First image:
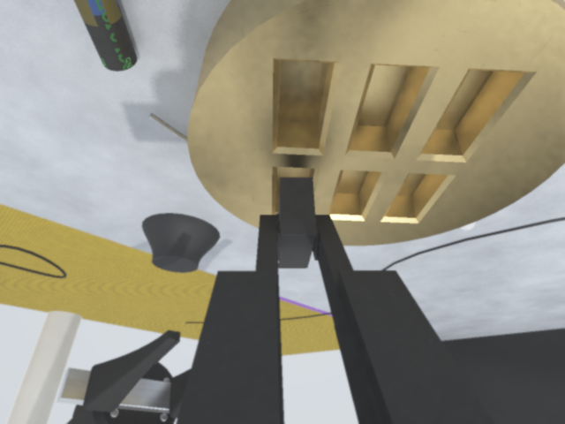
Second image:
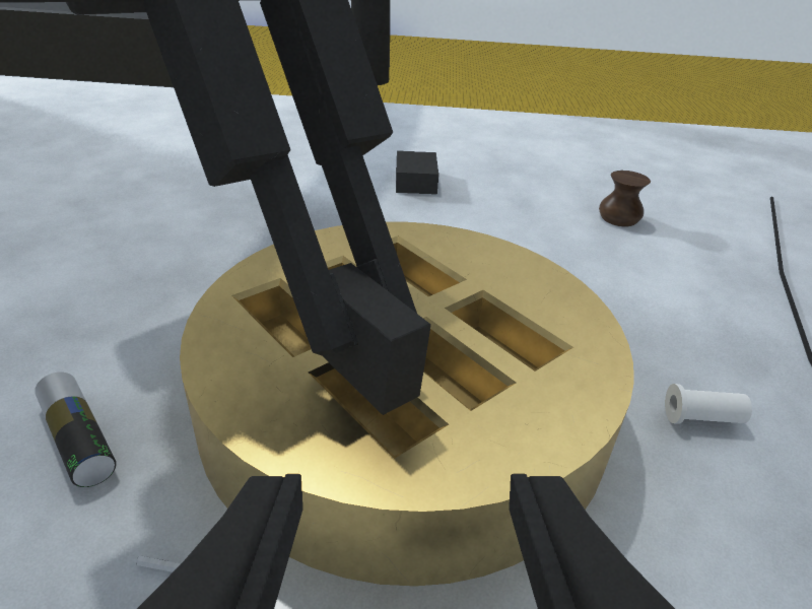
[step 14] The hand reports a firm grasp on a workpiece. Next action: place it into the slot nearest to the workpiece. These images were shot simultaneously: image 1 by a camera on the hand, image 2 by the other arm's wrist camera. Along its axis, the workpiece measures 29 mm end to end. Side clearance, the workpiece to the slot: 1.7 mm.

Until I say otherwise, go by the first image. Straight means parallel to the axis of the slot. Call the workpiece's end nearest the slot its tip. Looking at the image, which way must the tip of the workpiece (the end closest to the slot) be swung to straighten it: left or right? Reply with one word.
right

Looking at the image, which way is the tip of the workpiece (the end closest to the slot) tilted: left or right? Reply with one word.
left

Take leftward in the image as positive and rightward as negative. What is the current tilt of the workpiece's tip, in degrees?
3°

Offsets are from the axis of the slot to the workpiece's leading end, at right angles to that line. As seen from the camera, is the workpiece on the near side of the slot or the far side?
near

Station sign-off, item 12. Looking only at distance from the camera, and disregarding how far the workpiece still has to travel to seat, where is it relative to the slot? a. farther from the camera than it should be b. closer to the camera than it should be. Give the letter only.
b

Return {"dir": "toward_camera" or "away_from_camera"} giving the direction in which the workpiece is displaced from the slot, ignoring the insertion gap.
{"dir": "toward_camera"}
